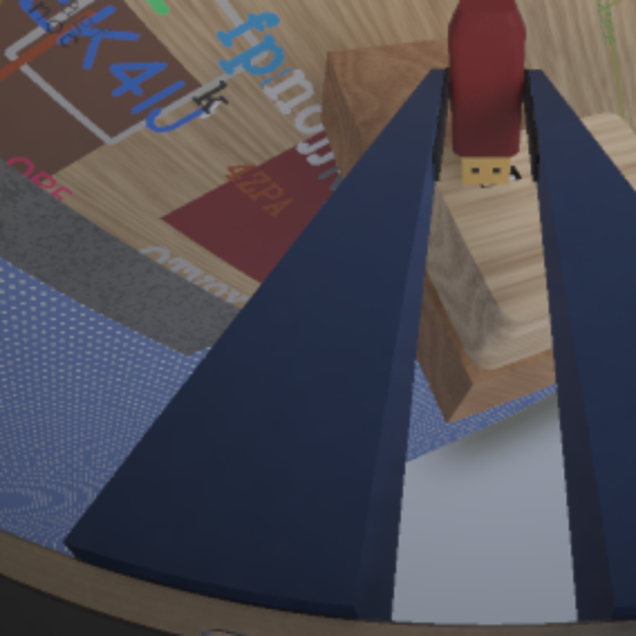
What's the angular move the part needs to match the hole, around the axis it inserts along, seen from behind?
26.1 degrees counterclockwise
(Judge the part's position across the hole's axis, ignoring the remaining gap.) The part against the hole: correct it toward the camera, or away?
away
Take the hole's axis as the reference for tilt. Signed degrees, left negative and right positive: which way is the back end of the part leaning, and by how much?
-13.5°
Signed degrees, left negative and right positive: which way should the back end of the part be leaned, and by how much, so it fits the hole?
+13.5°
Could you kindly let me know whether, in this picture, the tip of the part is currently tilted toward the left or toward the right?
The tip is tilted toward the right.
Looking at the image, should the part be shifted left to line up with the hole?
No
